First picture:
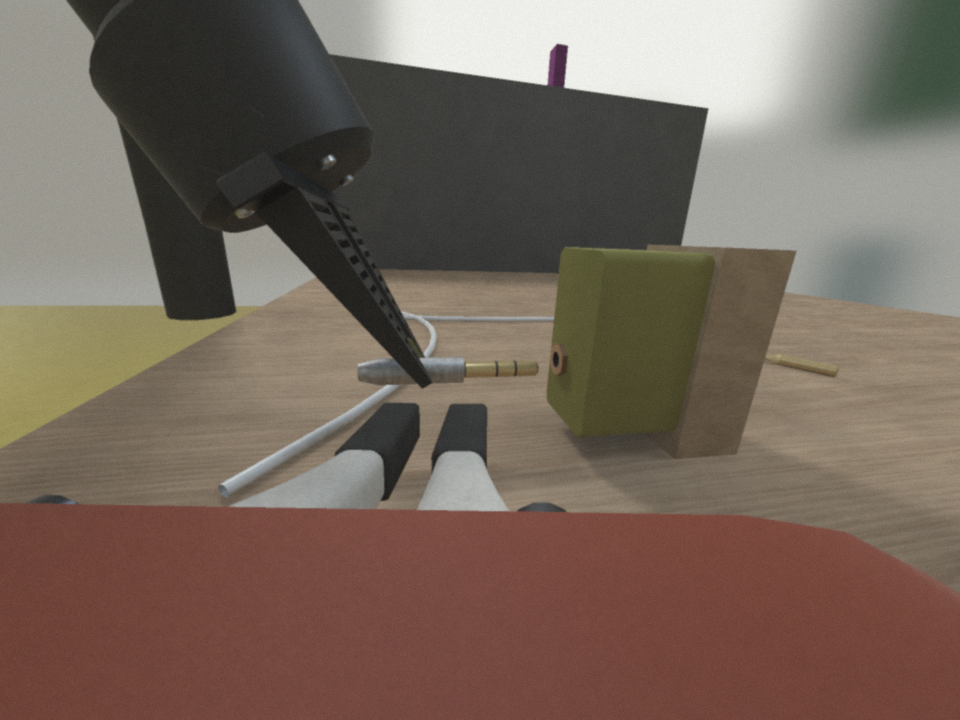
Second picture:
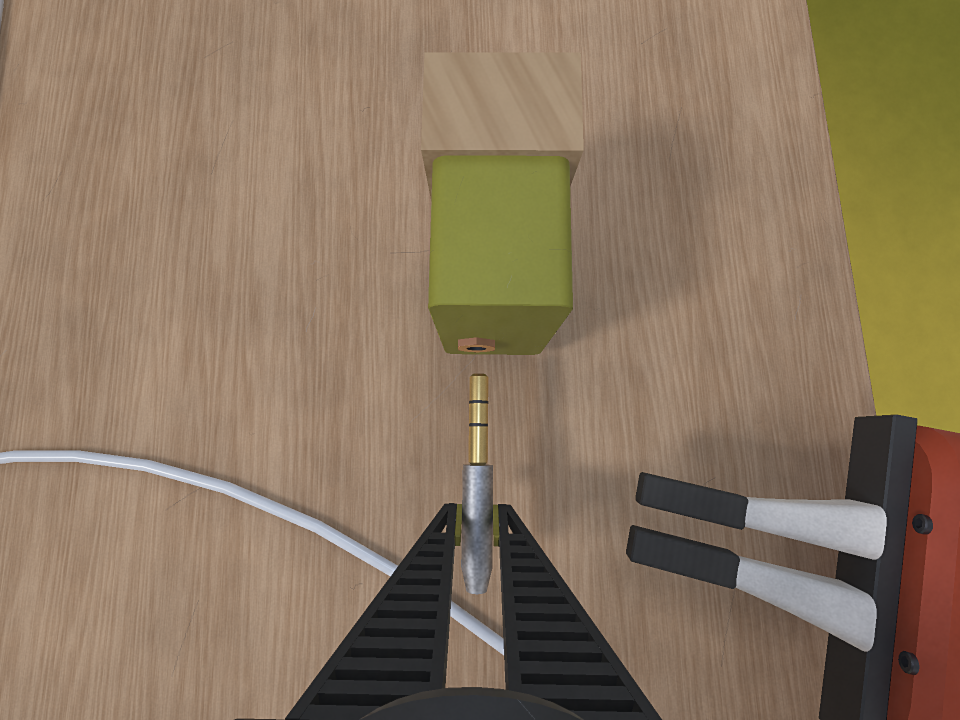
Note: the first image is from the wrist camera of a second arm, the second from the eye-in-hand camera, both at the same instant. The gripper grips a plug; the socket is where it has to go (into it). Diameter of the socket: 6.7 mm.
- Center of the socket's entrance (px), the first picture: [555, 359]
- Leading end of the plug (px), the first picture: [536, 368]
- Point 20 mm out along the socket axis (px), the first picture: [508, 360]
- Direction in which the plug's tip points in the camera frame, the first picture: [0.98, -0.02, 0.19]
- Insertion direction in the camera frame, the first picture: [0.98, -0.02, 0.19]
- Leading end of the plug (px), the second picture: [479, 374]
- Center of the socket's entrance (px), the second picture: [476, 348]
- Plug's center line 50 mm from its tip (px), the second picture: [477, 529]
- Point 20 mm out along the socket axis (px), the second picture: [475, 408]
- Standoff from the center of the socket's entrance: 8.2 mm
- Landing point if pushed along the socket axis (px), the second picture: [479, 350]
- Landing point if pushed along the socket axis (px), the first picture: [555, 367]
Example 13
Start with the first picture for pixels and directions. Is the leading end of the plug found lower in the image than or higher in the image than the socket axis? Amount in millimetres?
Lower, 3.3 mm
